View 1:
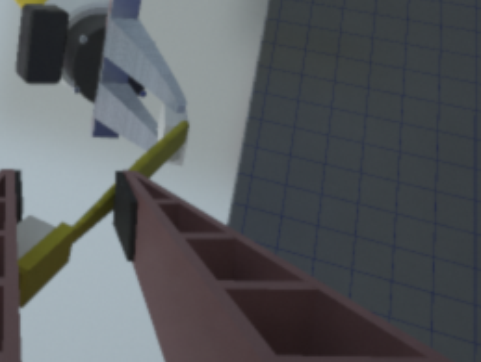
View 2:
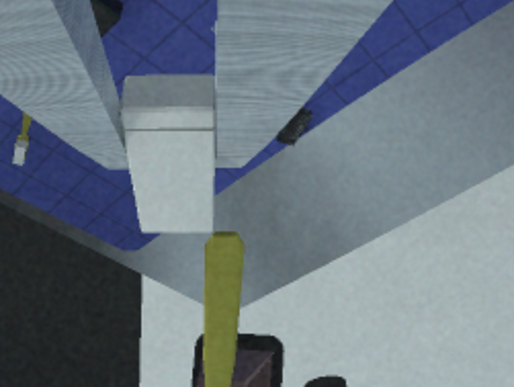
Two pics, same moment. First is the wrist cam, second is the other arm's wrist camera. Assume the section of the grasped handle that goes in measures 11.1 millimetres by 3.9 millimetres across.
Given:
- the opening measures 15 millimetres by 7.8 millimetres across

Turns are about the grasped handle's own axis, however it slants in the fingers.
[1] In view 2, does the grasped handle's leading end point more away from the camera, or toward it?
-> toward
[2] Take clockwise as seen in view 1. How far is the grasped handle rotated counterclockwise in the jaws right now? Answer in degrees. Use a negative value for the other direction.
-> -8
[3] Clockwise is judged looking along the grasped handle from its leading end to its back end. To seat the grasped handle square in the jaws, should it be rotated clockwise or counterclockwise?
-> clockwise
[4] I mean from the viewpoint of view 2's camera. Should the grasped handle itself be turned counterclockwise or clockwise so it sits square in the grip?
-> clockwise
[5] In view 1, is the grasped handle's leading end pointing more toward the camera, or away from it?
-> away
